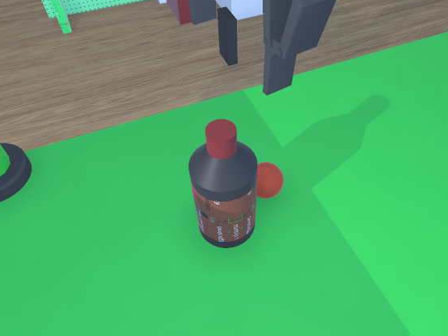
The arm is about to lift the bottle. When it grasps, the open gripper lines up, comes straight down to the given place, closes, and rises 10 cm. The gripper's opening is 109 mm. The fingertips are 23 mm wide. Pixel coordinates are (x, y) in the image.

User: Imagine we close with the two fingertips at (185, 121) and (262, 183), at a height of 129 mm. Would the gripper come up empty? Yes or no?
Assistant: No
